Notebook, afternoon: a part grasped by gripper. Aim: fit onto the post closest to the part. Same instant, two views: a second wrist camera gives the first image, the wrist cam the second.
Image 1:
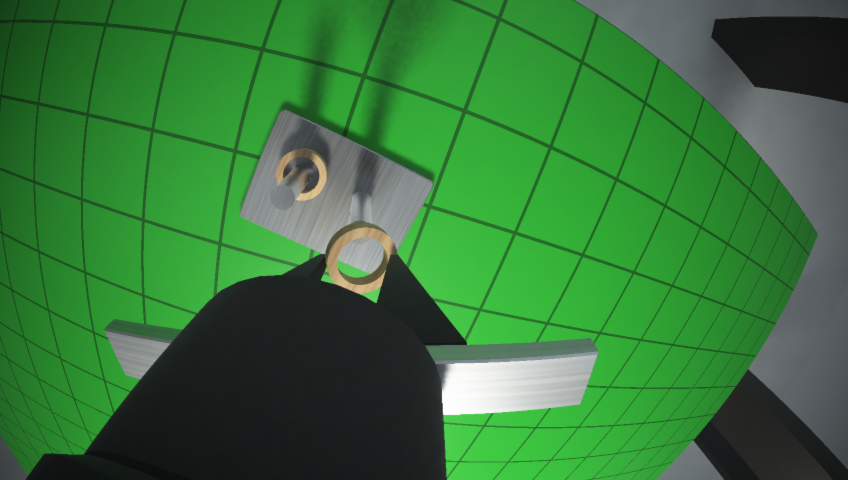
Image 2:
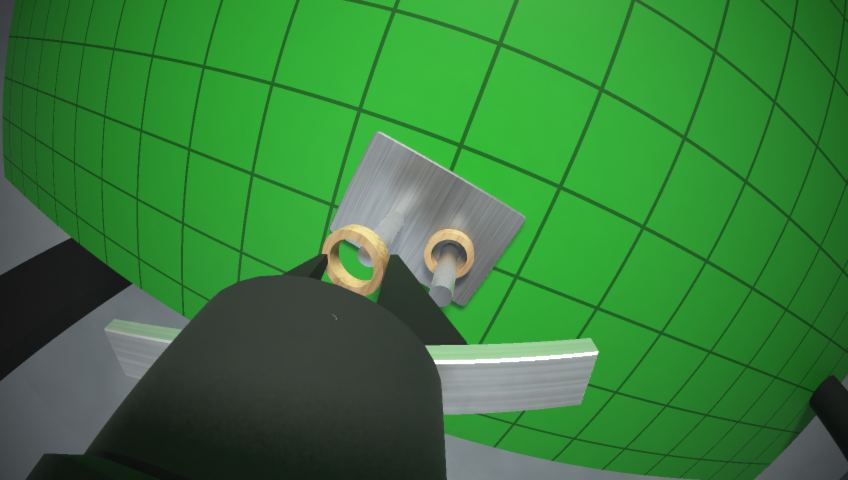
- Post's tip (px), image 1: (359, 232)
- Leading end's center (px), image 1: (359, 254)
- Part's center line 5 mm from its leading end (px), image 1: (362, 260)
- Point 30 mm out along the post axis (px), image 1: (358, 264)
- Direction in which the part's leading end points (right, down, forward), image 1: [-0.36, -0.36, 0.86]
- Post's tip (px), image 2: (369, 255)
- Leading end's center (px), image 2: (359, 257)
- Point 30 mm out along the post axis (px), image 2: (344, 290)
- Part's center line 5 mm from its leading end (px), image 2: (352, 262)
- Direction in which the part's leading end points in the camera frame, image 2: [0.36, -0.32, 0.88]
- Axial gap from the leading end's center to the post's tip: 12 mm
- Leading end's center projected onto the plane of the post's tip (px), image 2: (368, 245)
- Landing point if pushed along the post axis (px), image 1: (360, 242)
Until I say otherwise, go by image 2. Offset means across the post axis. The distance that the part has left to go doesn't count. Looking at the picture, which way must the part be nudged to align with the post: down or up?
Down
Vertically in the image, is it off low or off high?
High
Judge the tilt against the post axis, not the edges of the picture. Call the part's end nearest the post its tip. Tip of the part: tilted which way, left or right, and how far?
13° to the right
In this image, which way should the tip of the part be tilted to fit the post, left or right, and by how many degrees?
Left, 13 degrees
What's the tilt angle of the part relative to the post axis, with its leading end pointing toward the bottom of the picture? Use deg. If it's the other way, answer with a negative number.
1
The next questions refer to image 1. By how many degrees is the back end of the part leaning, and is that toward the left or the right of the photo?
13°, toward the right.
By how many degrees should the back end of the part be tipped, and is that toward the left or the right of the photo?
13°, toward the left.
